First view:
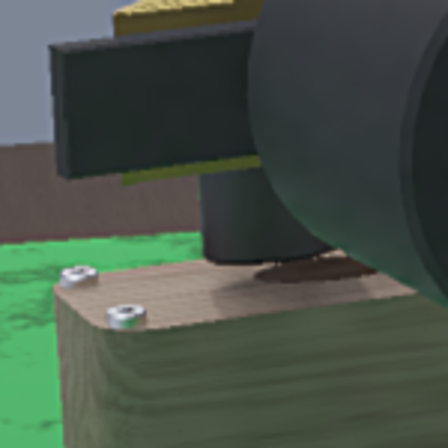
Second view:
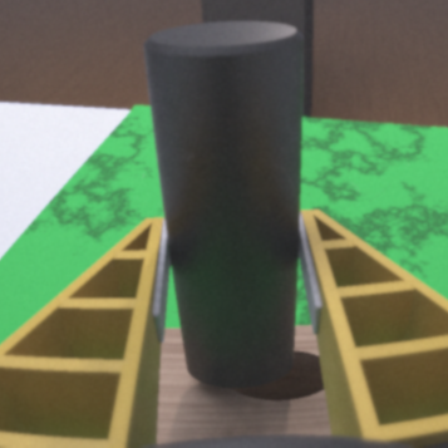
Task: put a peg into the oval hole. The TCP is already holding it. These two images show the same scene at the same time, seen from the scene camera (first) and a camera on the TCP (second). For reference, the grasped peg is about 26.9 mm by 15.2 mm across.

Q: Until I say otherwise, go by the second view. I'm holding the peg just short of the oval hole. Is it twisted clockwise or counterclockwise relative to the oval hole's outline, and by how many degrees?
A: Counterclockwise, 3 degrees.
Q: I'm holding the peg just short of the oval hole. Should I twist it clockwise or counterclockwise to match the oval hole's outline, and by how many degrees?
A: Clockwise, 3 degrees.
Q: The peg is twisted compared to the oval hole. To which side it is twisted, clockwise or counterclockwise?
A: Counterclockwise
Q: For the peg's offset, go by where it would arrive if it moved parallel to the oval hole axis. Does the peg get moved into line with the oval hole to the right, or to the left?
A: right
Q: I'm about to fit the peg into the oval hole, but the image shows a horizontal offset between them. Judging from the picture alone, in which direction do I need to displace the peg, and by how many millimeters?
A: Right, 10.2 mm.
